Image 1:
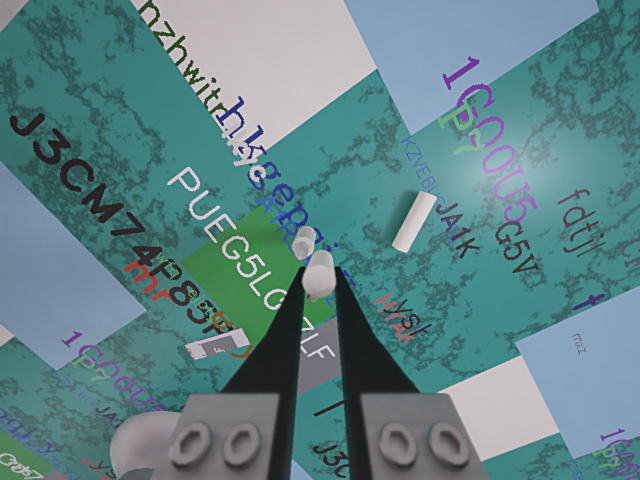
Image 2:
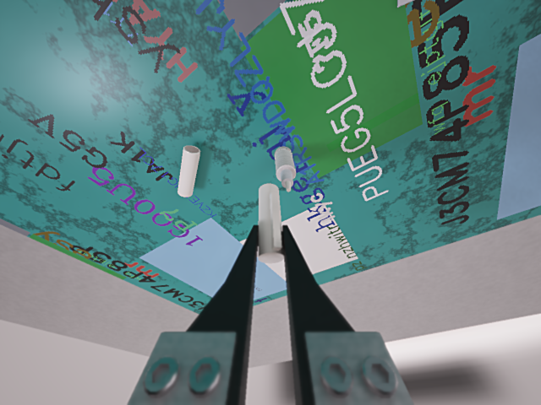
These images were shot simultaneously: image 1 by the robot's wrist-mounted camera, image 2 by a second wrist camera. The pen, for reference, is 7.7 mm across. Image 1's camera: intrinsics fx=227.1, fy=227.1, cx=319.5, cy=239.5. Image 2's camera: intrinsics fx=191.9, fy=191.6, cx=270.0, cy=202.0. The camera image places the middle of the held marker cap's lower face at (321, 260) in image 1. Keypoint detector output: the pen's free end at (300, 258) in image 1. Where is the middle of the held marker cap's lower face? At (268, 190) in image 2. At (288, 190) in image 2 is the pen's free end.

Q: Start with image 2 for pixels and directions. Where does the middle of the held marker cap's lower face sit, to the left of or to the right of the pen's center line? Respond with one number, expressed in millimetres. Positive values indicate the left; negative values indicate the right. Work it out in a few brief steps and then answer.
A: Leading end at (268, 190), pen at (288, 190)
Gap along the axis ≈ 1.2 mm
Pushed straight on, it lands at (268, 189)
Its miss has a component of 19.8 px to the left
Scale that way ≈ 1.76 px/mm
Offset = 19.8 / 1.76 = 11.2 mm
So: 11.2

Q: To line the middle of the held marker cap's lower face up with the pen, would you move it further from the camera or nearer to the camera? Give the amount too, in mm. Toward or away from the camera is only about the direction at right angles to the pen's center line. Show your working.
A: Image 2: leading end at (268, 190), pen at (288, 190)
Image 1: leading end at (321, 260), pen at (300, 258)
Let g be the gap along the axis, d the offset away from image 2's camera, and s the offset to the right in image 2
s ≈ -11.2 mm
In image 2 it looks -1.7 mm out along the axis: 0.58 g + 0.81 d + 0.07 s = -1.7
In image 1 it looks -1.7 mm out along the axis: 0.37 g - 0.86 d + 0.34 s = -1.7
Solving: g = 1.2 mm, d = -2.0 mm
So: further, 2.0 mm

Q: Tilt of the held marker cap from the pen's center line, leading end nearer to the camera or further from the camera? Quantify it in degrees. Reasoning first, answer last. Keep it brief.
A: If it were straight, the held marker cap would be seen about 35° from end-on
It's seen about 47° from end-on
Its rear end leans 47 - 35 = 12° further from the camera, so its leading end points nearer to the camera
So: nearer, 12°
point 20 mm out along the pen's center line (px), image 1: (295, 274)
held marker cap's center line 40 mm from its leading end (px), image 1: (319, 281)
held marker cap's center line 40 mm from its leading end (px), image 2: (271, 258)
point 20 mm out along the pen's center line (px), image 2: (292, 213)
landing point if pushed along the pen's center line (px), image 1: (321, 259)

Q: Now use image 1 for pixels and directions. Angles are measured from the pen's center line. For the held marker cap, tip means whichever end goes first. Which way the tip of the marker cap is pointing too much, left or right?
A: It points too much to the right.

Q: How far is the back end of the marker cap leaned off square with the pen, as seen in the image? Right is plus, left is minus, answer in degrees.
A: -3°
